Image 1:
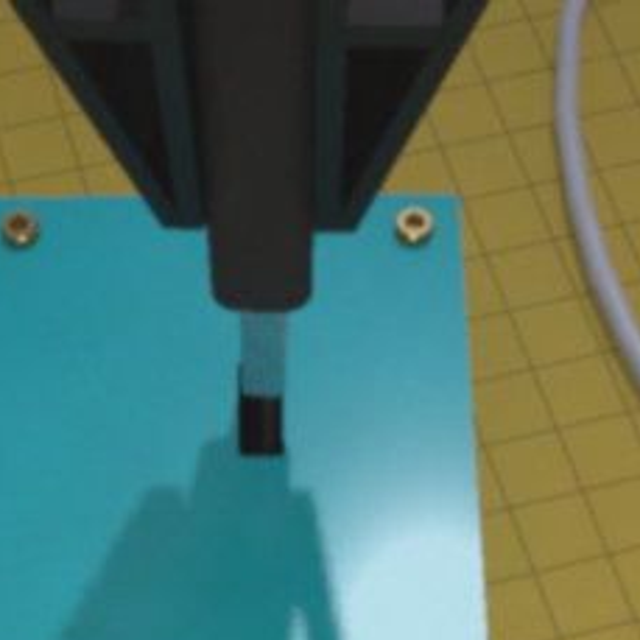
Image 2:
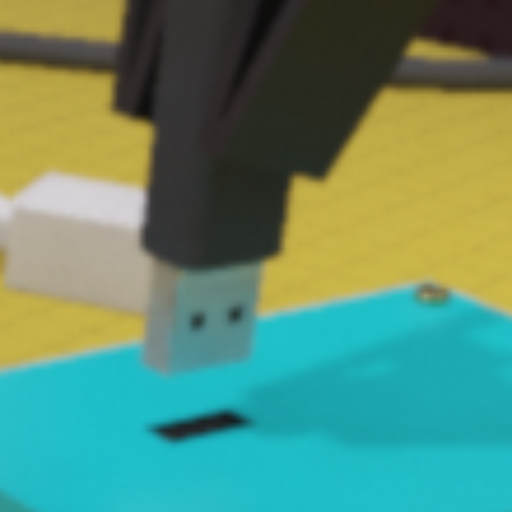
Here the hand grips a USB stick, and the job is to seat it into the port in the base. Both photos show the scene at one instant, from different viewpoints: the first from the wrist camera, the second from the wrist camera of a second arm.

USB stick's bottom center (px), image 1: (265, 350)
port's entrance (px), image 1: (260, 408)
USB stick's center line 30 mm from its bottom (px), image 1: (258, 87)
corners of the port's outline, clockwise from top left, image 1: (237, 362), (283, 362), (284, 456), (237, 456)
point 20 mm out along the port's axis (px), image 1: (256, 262)
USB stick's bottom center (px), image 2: (195, 362)
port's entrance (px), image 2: (200, 425)
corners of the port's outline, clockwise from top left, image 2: (141, 428), (227, 408), (259, 423), (172, 444)
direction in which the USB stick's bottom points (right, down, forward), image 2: [-0.05, 0.87, 0.49]
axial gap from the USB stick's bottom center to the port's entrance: 7.3 mm
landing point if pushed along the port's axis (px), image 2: (187, 425)
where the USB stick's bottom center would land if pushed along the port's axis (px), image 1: (266, 399)
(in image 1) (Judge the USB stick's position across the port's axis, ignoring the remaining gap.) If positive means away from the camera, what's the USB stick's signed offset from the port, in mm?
+1.3 mm
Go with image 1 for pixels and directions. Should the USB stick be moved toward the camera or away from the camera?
toward the camera
